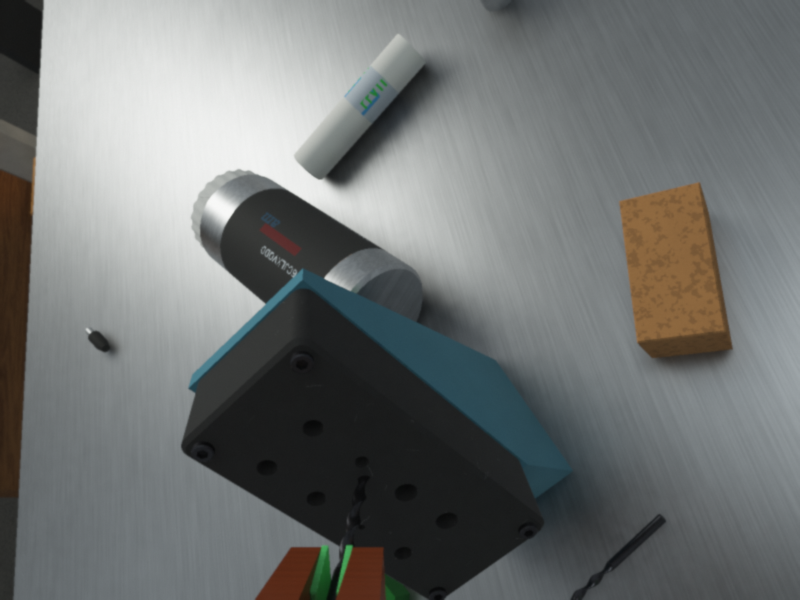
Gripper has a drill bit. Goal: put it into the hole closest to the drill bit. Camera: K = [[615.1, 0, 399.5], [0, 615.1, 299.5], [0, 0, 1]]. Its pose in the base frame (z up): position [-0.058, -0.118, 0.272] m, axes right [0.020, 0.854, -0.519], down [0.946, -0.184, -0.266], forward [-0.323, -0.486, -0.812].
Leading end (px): (364, 478)
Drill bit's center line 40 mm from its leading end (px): (337, 591)
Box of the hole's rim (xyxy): [354, 456, 369, 467]
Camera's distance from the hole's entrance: 17.8 cm
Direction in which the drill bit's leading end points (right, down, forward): [0.09, -0.35, 0.93]
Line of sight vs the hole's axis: 43°
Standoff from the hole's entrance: 1.8 mm
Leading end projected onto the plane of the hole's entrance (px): (363, 473)
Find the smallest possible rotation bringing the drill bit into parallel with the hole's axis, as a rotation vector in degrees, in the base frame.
[-9, 11, 3]
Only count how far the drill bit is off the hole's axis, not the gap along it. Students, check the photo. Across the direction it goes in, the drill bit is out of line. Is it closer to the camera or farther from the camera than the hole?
Farther
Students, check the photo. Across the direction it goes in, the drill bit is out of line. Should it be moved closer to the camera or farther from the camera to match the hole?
Closer
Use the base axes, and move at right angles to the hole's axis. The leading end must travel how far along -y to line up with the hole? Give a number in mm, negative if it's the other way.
-1.4
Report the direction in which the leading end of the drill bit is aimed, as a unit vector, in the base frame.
[-0.63, -0.31, -0.71]
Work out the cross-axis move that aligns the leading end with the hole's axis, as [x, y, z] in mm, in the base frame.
[-3.0, 1.4, 3.0]
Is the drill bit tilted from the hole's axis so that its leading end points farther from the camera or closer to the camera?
Farther
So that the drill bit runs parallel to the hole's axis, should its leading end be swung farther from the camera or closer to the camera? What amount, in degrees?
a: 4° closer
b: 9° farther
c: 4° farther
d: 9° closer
d
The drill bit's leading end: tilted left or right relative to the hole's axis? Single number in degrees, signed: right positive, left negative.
12
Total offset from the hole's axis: 4.4 mm
